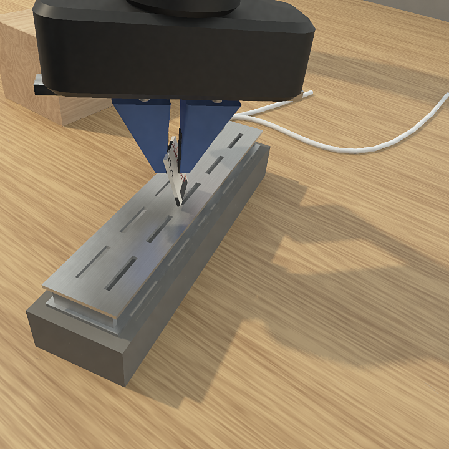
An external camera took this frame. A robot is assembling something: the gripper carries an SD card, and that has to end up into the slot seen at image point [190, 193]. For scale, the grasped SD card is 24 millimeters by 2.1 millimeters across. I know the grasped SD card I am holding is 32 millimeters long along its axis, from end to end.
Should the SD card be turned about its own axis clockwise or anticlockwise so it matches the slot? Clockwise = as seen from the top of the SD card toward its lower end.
clockwise
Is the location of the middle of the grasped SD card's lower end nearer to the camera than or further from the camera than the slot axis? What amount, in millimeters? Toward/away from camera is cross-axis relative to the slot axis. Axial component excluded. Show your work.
Lower end at (182,193), slot at (190,193)
Gap along the axis ≈ 2.9 mm
Pushed straight in, it lands at (182,197)
Its miss has a component of 5.0 px nearer to the camera
Scale that way ≈ 0.99 px/mm
Offset = 5.0 / 0.99 = 5.1 mm
=> 5.1 mm nearer
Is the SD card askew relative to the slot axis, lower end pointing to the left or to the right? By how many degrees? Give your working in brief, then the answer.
Lower end at (182,193)
30 mm back along its center line: (170,150)
If it were straight, that would be at (185,149)
The difference has a component of 14.8 px to the left
At about 1.84 px/mm, that's 14.8 / 1.84 = 8.0 mm
Its top leans asin(8.0 / 30) = 15° that way, so its lower end points to the right
=> 15° right
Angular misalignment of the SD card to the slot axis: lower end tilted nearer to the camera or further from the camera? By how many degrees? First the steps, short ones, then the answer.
Lower end at (182,193)
30 mm back along its center line: (170,150)
If it were straight, that would be at (185,149)
The difference has a component of 0.3 px nearer to the camera
At about 0.94 px/mm, that's 0.3 / 0.94 = 0.3 mm
Its top leans asin(0.3 / 30) = 1° that way, so its lower end points further from the camera
=> 1° further
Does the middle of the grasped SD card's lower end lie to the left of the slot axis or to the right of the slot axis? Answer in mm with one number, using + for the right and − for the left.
-4.2
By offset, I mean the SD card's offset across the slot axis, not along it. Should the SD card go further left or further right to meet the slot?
right
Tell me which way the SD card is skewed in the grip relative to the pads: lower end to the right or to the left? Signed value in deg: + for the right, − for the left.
+16
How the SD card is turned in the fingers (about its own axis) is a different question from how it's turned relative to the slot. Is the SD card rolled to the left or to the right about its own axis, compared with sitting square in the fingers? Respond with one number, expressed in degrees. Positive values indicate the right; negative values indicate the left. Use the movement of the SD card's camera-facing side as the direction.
-19
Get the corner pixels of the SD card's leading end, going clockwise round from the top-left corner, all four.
(184,181), (188,181), (180,206), (177,206)
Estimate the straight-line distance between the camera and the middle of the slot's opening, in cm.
27.4 cm
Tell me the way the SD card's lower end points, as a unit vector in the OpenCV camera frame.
[0.17, 0.75, 0.64]
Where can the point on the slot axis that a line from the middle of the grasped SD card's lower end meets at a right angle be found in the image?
(190,189)
